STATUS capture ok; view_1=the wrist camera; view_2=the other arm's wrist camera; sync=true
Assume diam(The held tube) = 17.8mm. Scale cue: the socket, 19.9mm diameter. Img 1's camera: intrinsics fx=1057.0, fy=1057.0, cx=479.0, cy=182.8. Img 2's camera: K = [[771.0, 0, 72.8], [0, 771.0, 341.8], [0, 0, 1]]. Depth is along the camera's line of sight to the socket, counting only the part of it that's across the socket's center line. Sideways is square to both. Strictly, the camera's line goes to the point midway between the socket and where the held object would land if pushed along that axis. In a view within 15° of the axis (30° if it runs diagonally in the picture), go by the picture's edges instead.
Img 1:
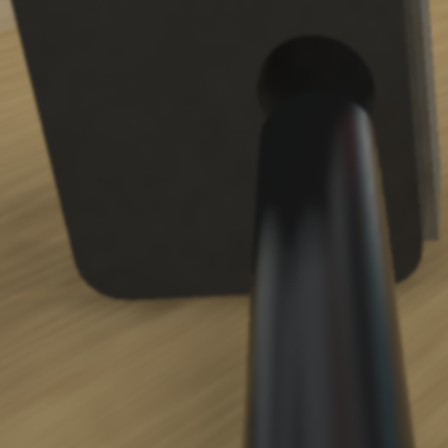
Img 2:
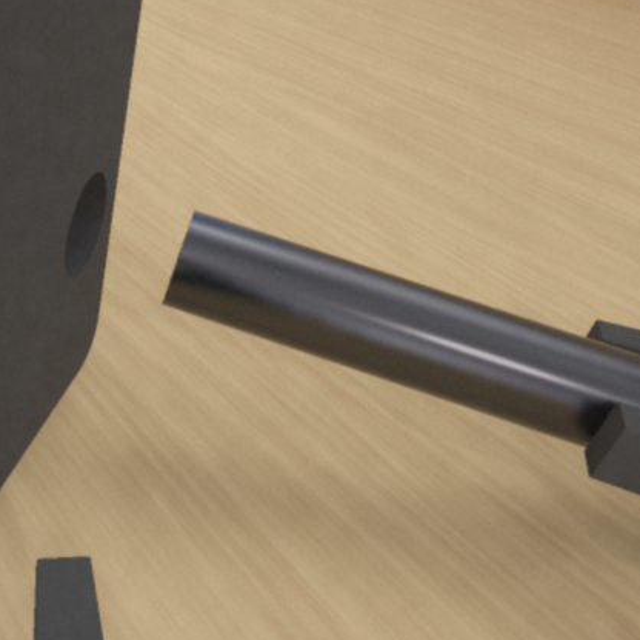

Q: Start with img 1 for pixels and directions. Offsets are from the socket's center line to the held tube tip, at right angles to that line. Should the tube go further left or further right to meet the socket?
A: left
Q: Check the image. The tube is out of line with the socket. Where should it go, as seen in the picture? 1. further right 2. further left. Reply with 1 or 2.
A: 2
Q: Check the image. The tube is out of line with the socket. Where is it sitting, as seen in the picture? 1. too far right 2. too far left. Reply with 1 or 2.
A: 1
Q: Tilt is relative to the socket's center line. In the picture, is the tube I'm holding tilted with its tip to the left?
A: Yes
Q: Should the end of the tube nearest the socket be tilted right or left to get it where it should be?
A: right
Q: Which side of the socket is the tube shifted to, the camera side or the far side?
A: The far side, 1.3 mm.
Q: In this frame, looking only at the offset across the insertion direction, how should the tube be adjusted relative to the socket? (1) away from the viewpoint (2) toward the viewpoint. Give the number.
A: 2
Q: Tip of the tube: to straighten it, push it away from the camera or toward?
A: Away
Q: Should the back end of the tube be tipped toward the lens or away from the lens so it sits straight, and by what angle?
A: Toward the lens, 4°
